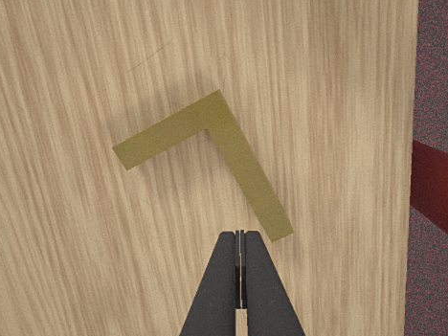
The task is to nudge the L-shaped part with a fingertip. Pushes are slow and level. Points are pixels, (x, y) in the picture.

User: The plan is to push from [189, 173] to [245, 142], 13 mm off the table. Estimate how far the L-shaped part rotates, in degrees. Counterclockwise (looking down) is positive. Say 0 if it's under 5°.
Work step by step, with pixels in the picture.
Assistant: In the picture, it goes mostly right.
The center of mass is at [217, 156].
The push's line passes through the center of mass.
Pushing right, through the center of mass, slides it with almost no turn.
Answer: 0
